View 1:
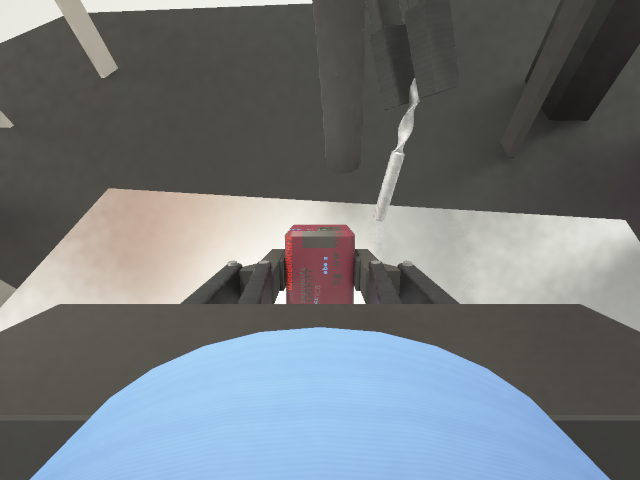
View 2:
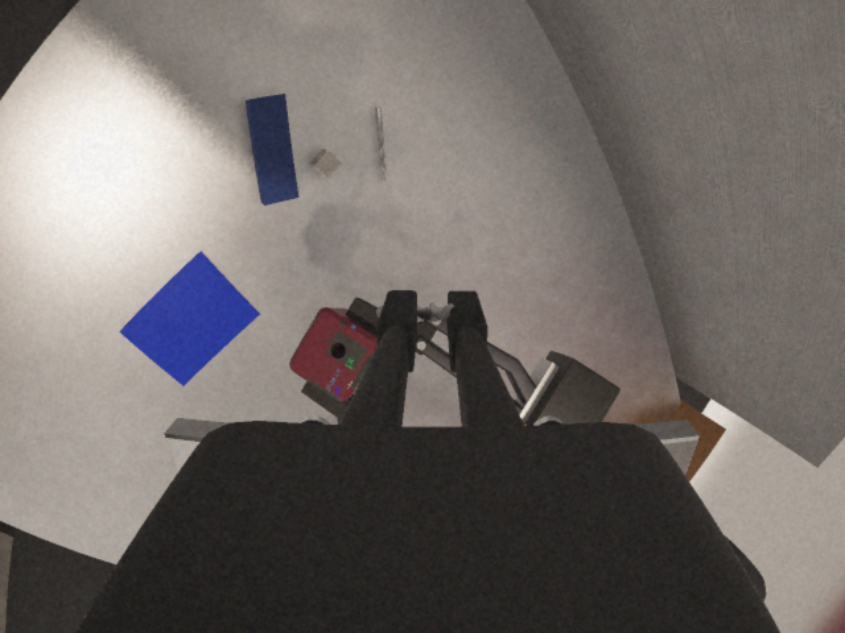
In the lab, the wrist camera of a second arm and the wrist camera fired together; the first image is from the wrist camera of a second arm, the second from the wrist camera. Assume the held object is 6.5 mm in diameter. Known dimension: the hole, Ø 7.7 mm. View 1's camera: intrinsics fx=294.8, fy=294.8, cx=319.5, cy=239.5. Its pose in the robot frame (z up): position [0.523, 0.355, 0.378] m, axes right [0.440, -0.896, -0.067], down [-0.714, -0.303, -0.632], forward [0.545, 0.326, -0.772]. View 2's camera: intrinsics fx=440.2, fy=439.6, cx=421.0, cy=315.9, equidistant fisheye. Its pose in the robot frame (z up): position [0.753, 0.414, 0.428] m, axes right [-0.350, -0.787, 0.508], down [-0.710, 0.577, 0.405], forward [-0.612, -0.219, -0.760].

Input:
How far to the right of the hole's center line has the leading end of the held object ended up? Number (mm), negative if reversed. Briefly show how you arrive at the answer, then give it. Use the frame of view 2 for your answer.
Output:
Leading end at (382, 312), hole at (338, 350)
Gap along the axis ≈ 5.9 mm
Pushed straight in, it lands at (384, 312)
Its miss has a component of 46.4 px to the right
Scale that way ≈ 1.99 px/mm
Offset = 46.4 / 1.99 = 23.3 mm
Final answer: 23.3

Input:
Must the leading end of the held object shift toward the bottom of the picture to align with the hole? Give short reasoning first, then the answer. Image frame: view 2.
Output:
Leading end at (382, 312), hole at (338, 350)
Gap along the axis ≈ 5.9 mm
Pushed straight in, it lands at (384, 312)
Its miss has a component of 38.7 px toward the top of the picture
Scale that way ≈ 2.02 px/mm
Offset = 38.7 / 2.02 = 19.2 mm
Final answer: yes

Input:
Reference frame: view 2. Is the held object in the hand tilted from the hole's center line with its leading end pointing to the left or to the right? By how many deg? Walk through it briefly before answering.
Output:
Leading end at (382, 312)
50 mm back along its center line: (415, 312)
If it were straight, that would be at (367, 312)
The difference has a component of 46.9 px to the right
At about 2.72 px/mm, that's 46.9 / 2.72 = 17.2 mm
Its back end leans asin(17.2 / 50) = 20° that way, so its leading end points to the left
Final answer: left, 20°
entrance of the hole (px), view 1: (326, 227)
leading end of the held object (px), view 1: (378, 219)
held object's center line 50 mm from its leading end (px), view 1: (407, 122)
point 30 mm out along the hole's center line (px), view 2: (323, 356)
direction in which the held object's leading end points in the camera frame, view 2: [-0.32, -0.01, 0.95]
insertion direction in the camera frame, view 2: [0.02, -0.01, 1.00]
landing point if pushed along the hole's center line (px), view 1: (378, 230)

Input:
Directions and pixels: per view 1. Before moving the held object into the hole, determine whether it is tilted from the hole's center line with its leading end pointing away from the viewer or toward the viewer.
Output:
away

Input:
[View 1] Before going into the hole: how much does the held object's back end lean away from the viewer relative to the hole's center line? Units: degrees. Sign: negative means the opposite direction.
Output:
-16
